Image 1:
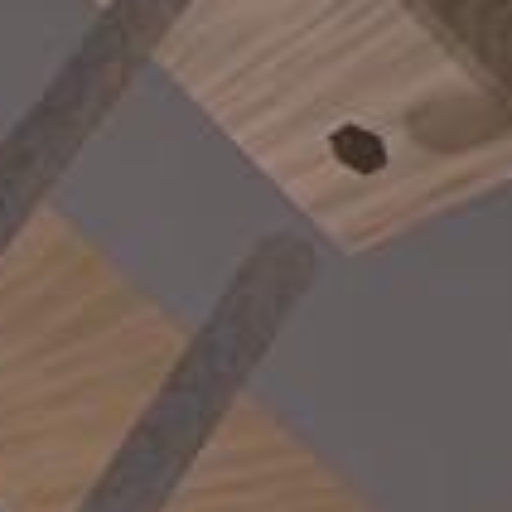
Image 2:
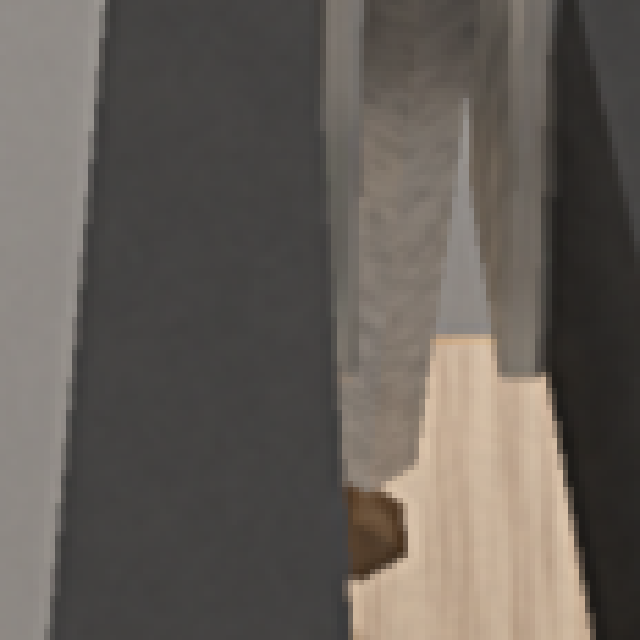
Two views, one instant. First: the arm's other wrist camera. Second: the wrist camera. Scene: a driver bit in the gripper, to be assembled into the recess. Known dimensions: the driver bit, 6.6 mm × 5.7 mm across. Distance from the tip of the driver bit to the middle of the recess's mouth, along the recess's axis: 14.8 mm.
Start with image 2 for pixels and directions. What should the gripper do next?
It's lined up and straight, so slide it straight in.
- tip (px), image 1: [291, 251]
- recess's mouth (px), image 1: [358, 149]
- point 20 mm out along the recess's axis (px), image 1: [267, 287]
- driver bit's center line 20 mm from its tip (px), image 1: [194, 397]
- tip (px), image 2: [366, 442]
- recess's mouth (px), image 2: [358, 530]
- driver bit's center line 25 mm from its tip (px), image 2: [384, 263]
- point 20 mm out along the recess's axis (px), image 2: [370, 408]
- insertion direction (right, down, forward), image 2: [0.00, 0.53, 0.85]
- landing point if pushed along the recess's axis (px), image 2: [358, 530]
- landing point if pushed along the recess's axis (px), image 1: [359, 149]
